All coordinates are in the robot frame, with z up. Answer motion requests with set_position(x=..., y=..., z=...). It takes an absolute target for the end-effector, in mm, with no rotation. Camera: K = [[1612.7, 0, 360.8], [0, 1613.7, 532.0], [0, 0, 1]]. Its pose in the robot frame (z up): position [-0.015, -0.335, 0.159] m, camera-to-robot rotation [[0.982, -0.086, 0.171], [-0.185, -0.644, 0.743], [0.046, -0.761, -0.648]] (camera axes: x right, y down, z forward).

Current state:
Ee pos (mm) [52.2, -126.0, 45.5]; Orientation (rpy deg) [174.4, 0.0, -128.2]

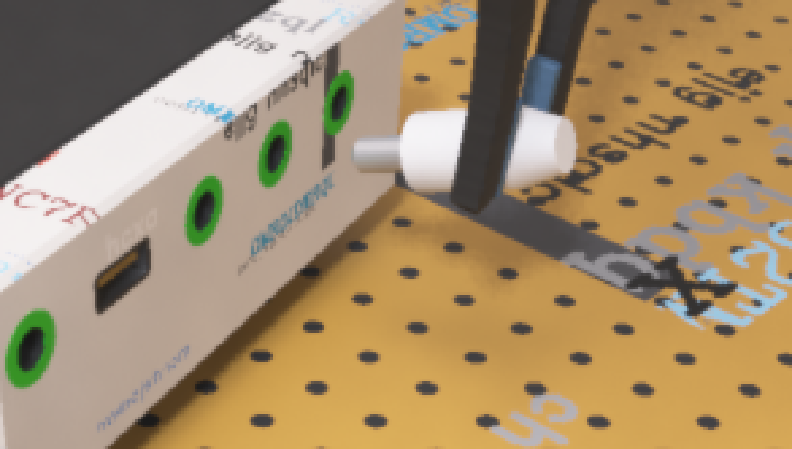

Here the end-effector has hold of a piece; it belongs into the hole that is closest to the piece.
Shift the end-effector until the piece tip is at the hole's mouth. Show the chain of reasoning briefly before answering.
Now at [52.2, -126.0, 45.5]
Move by [-11.7, 8.3, -3.4]
x: 52.2 - 11.7 = 40.5
y: -126.0 + 8.3 = -117.7
z: 45.5 - 3.4 = 42.1
Answer: set_position(x=40.5, y=-117.7, z=42.1)
